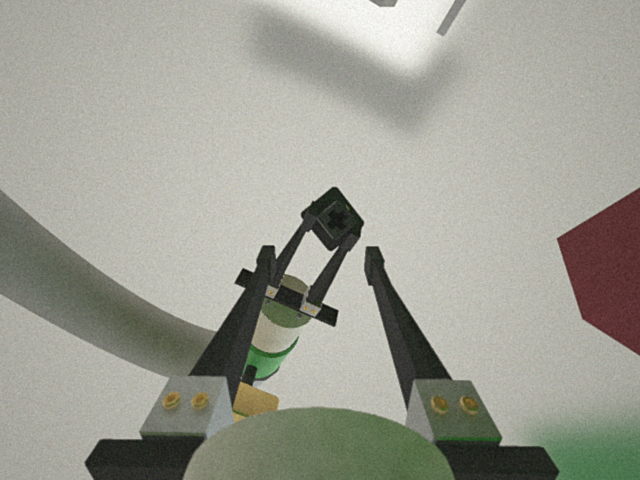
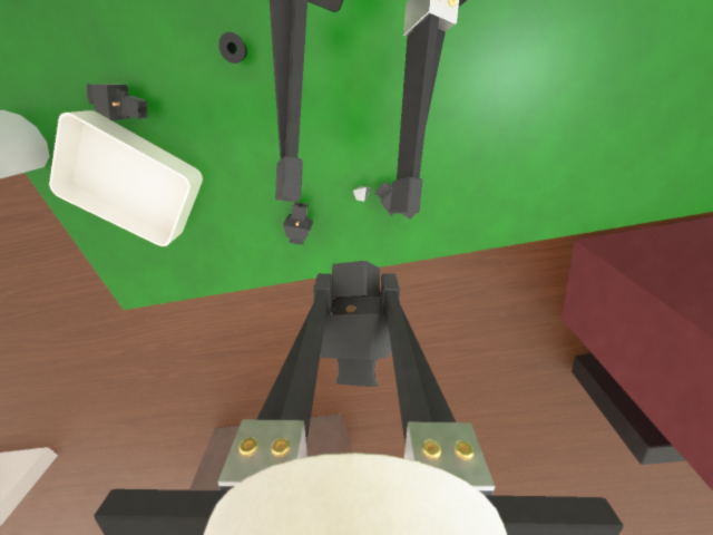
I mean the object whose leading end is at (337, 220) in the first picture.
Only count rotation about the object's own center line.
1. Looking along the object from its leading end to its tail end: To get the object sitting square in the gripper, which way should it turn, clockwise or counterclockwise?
counterclockwise
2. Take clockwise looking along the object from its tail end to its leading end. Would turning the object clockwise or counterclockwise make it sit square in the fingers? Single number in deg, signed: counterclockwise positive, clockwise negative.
-26
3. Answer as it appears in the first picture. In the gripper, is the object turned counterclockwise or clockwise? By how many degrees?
clockwise, 26°
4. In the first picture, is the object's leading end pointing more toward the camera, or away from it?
toward
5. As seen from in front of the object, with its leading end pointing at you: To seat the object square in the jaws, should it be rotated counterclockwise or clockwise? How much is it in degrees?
counterclockwise, 26°
